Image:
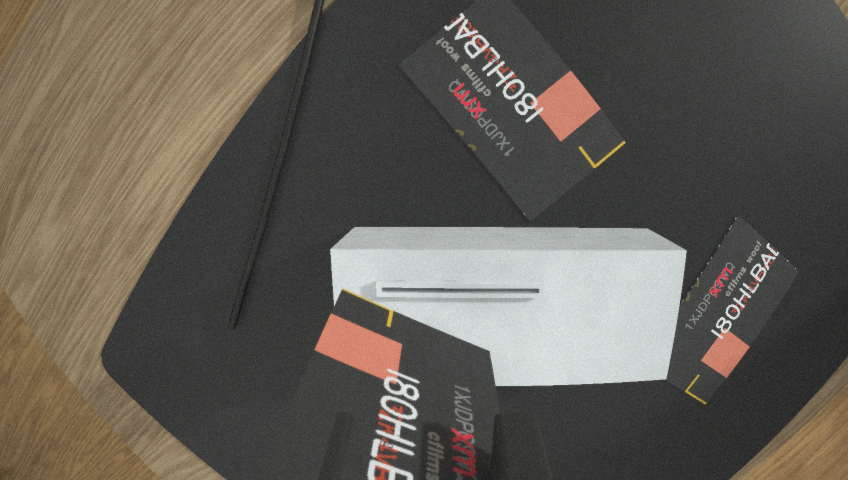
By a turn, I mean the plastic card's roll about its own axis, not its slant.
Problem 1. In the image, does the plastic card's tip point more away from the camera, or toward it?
away
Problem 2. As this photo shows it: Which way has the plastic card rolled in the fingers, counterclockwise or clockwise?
clockwise
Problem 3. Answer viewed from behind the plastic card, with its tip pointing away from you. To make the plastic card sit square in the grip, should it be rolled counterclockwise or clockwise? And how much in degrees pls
26.1° counterclockwise
